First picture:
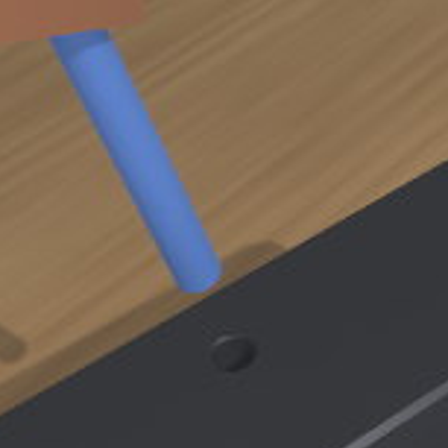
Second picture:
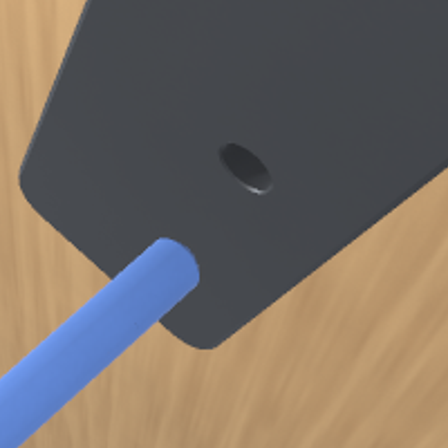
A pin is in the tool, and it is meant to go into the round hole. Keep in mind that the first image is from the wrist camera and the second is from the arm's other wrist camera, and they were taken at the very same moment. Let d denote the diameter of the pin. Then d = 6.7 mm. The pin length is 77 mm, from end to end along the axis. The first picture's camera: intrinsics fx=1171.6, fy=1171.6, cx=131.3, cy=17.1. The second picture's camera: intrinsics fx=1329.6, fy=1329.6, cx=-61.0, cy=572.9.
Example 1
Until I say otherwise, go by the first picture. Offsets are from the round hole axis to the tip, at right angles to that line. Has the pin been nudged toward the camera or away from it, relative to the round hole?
Away from it
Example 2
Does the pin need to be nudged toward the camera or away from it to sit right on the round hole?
Toward it
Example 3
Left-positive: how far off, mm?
1.3 mm
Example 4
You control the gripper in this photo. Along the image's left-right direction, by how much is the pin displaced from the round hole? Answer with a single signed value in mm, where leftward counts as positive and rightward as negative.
+1.3 mm
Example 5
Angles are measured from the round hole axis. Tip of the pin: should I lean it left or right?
Left.
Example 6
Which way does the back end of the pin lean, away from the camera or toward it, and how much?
Toward the camera, 9 degrees.
